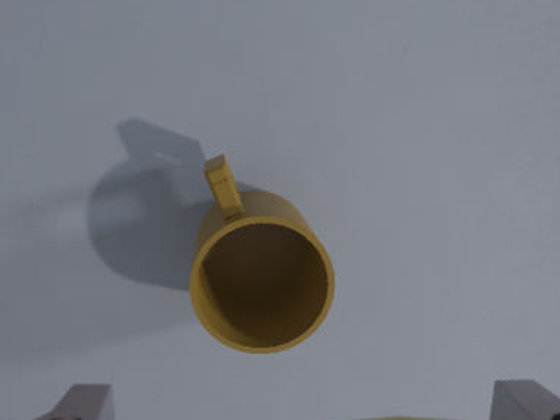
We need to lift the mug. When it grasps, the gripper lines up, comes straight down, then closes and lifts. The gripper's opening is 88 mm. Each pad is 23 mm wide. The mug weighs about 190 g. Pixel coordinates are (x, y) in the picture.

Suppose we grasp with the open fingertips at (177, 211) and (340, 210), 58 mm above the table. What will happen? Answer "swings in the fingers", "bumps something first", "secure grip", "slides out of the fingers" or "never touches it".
secure grip
